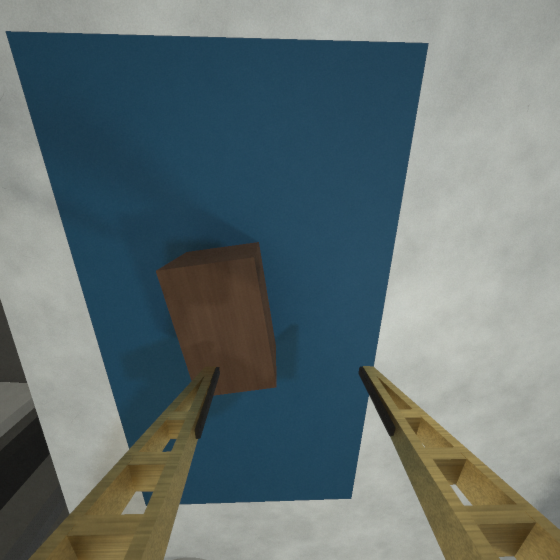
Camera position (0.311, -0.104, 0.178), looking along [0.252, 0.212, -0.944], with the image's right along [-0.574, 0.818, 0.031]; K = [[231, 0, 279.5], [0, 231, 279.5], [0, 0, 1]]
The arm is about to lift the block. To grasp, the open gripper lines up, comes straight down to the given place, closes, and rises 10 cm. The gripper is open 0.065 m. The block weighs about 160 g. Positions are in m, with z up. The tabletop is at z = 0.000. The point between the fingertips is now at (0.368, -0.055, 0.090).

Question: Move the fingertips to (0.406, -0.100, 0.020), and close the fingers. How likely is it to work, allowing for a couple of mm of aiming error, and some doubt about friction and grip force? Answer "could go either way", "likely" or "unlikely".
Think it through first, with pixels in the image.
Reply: Open fingertips: (161, 312) and (249, 312)
Their height above the table: 0.020 m
Way in: a finger hits the block at (247, 336).
Answer: unlikely

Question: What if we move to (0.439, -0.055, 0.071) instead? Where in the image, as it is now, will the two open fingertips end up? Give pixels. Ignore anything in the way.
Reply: (167, 427) and (272, 425)

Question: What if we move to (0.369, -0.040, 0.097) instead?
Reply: (245, 396) and (387, 395)
